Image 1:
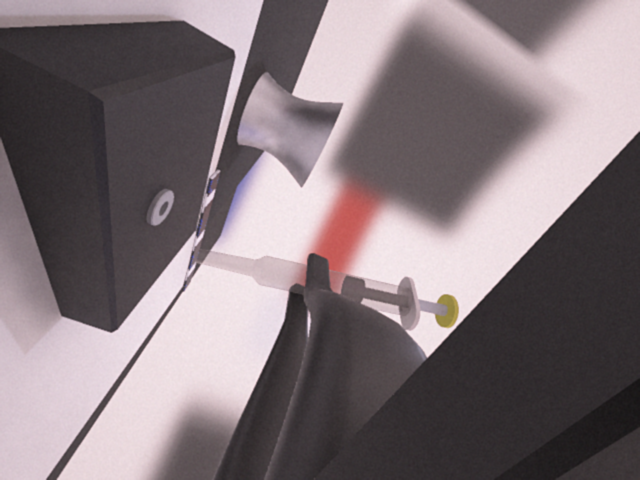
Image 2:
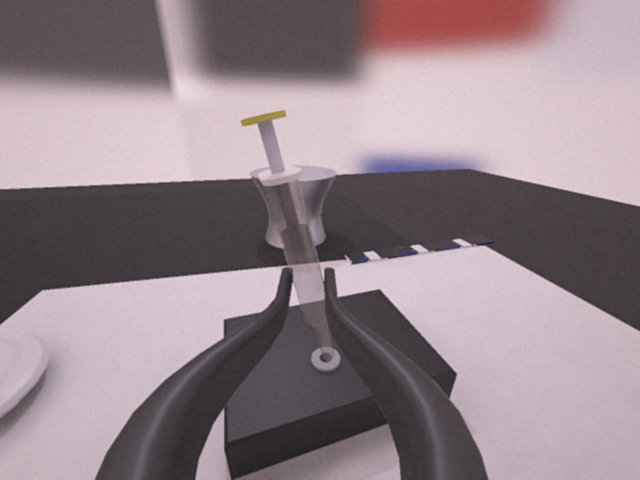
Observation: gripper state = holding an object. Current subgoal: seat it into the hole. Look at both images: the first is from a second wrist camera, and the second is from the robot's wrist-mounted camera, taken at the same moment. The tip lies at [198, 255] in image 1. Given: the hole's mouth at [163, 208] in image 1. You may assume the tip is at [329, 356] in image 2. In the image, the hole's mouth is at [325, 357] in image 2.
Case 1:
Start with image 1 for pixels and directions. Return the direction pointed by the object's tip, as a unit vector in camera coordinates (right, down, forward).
[-0.97, -0.23, -0.11]
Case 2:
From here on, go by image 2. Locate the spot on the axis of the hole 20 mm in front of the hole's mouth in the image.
[326, 326]
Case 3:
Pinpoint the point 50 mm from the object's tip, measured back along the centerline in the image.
[299, 246]
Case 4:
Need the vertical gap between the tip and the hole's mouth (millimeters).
21.1 mm
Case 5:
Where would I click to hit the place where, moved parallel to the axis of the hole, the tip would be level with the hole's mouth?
[328, 392]
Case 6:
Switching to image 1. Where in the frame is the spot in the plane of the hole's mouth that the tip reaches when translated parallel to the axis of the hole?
[132, 228]
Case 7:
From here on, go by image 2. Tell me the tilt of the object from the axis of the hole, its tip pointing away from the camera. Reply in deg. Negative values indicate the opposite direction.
1
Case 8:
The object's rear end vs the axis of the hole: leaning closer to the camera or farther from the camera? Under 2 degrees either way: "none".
none
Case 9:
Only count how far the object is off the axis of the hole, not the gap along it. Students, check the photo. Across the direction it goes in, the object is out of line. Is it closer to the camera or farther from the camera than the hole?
Closer
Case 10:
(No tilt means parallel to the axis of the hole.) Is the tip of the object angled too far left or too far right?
Too far right
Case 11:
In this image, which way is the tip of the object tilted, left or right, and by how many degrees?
Right, 13 degrees
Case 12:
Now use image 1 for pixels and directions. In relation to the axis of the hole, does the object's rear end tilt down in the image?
No
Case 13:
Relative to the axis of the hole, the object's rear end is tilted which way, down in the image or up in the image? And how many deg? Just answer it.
Up, 11 degrees
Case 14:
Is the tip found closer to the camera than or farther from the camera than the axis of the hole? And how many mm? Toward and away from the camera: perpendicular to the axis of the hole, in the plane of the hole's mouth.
Closer, 15.7 mm
